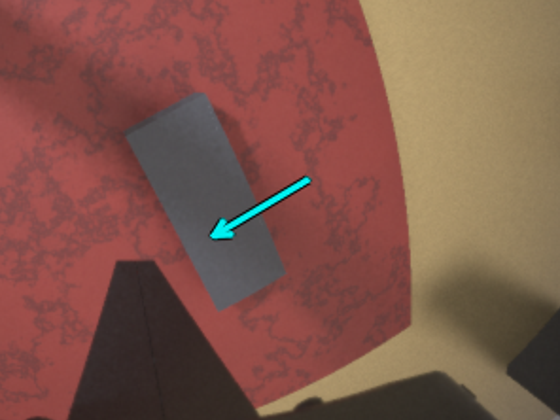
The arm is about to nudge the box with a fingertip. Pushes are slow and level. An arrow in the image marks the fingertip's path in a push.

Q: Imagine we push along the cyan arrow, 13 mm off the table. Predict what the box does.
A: It slides, and turns clockwise by about 30° (seen from above).
